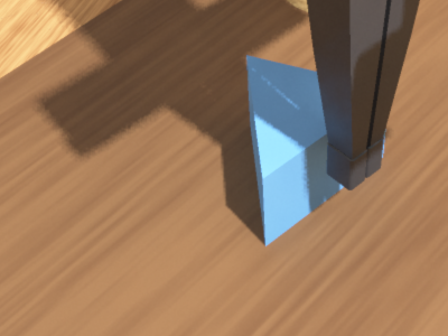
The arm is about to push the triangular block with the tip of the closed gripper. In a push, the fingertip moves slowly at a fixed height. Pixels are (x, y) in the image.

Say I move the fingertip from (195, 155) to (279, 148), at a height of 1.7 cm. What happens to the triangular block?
It slides along with almost no turn.
